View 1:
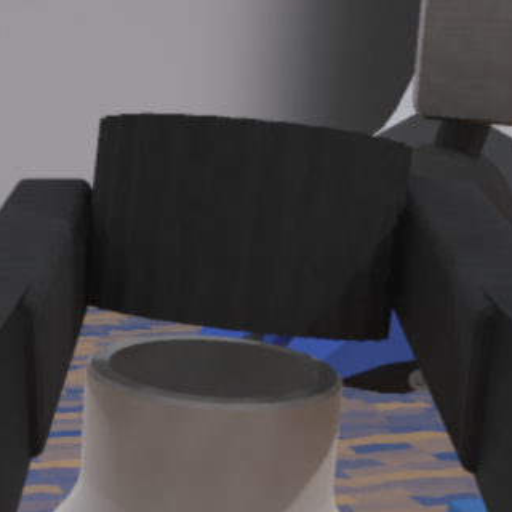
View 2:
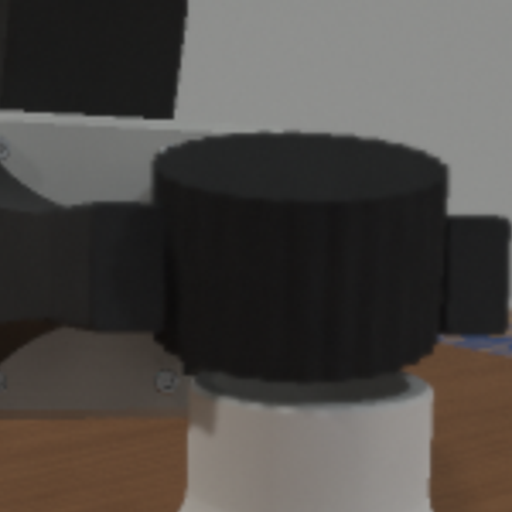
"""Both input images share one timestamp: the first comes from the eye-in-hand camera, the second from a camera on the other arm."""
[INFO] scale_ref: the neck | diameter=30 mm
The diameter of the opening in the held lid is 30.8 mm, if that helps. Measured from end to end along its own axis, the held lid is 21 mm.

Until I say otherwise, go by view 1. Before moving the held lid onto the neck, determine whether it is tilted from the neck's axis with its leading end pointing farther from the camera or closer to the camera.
Closer

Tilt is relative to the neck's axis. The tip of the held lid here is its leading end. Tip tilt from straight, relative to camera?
9° toward the camera.
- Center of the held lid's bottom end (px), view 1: (231, 318)
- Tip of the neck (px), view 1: (212, 365)
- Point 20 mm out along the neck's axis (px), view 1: (223, 196)
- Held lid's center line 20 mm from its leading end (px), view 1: (252, 144)
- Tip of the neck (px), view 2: (311, 381)
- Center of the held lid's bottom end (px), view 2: (295, 331)
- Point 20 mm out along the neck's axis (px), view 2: (315, 219)
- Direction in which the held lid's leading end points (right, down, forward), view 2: [-0.02, 0.94, 0.34]
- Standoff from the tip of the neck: 6.1 mm
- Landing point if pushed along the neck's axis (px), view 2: (293, 380)
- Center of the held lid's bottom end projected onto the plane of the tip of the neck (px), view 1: (228, 369)
